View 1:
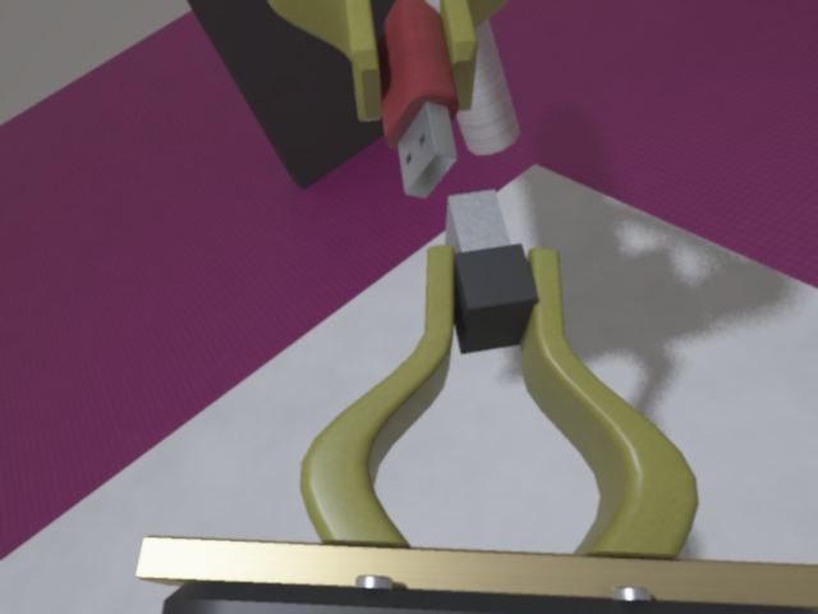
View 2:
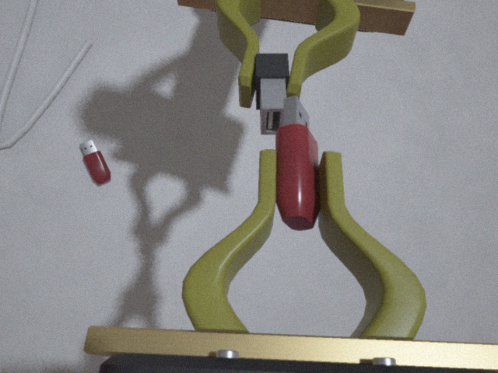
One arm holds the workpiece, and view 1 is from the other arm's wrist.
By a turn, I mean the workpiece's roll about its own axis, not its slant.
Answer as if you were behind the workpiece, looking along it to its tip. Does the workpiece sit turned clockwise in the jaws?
No
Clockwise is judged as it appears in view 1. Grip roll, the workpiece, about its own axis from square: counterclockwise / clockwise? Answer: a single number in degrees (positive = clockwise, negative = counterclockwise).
27
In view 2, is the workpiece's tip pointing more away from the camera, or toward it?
Away
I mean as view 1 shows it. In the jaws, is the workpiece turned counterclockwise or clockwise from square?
Clockwise
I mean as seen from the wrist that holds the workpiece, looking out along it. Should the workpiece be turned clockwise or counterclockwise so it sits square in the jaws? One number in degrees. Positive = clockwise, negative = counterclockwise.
27
